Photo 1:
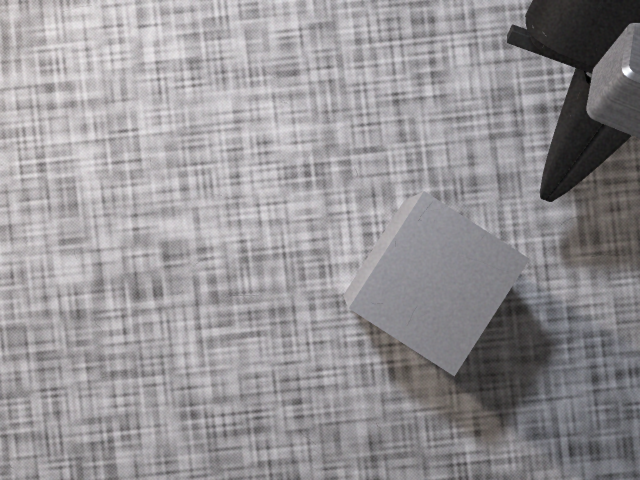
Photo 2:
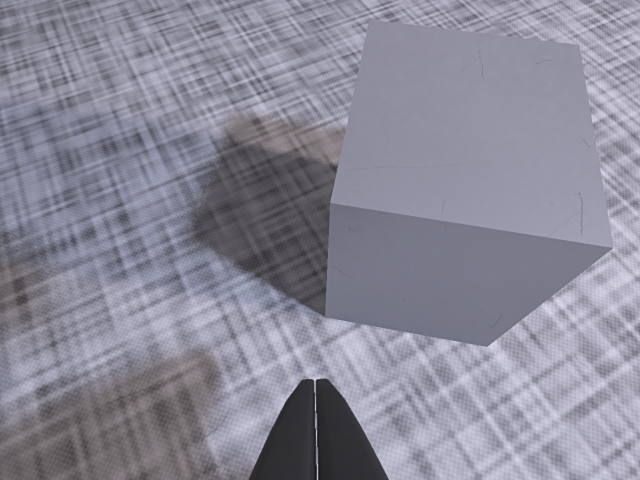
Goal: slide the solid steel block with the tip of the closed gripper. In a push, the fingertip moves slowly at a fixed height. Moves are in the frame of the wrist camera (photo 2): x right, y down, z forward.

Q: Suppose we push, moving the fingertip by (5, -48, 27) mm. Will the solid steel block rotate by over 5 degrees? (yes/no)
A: yes
